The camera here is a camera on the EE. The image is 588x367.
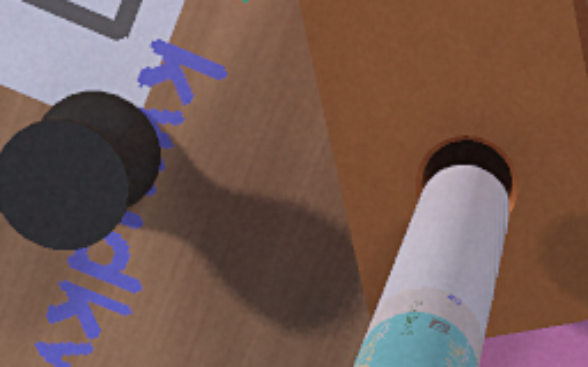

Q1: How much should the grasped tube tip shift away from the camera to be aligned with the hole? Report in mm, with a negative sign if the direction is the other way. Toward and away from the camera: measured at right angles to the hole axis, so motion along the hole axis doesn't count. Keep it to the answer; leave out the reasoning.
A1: -0.5
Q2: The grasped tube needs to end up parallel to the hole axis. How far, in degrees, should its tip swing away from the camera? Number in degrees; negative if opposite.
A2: 0.2
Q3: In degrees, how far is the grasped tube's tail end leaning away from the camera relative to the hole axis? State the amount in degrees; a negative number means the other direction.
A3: 0.2
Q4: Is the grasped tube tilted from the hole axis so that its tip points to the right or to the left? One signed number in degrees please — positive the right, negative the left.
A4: 0.5
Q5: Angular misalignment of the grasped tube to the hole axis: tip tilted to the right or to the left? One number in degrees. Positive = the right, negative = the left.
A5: 0.5
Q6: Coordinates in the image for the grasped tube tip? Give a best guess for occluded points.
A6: (465, 207)
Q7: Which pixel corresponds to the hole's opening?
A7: (466, 185)
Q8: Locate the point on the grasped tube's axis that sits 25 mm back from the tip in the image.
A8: (448, 262)
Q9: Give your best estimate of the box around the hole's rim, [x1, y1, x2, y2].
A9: [421, 141, 512, 229]
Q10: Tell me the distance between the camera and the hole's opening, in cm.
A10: 26.0 cm
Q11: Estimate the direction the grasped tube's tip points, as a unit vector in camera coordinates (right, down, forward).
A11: [0.01, -0.25, 0.97]
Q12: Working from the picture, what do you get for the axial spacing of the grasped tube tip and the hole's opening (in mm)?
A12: 8.9
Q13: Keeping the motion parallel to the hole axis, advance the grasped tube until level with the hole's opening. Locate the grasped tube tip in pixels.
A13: (469, 190)
